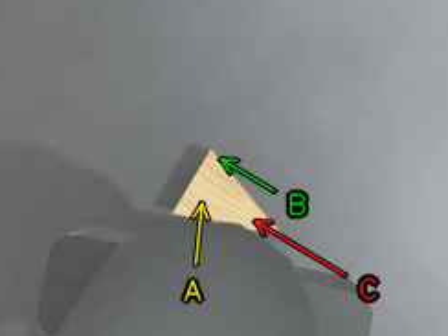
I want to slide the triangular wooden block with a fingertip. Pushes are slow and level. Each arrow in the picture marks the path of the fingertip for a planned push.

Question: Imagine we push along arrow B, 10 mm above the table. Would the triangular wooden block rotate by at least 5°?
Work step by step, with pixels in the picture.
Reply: The push goes from (274, 191) to (221, 159).
In the picture, it goes mostly left.
The center of mass is at (222, 198).
The push's line passes above the center of mass.
Pushing left, above the center of mass, turns it counterclockwise.
Answer: Yes.
